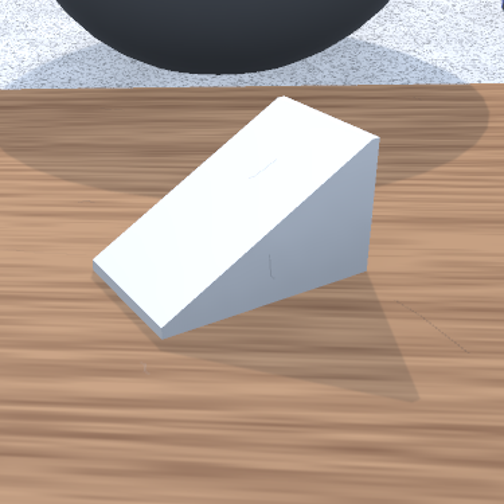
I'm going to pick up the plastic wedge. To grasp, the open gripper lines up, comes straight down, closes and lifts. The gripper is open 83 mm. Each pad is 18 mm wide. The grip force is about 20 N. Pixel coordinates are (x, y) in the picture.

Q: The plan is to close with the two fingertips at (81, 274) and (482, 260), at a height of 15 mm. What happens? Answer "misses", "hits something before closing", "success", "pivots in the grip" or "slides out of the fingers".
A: slides out of the fingers
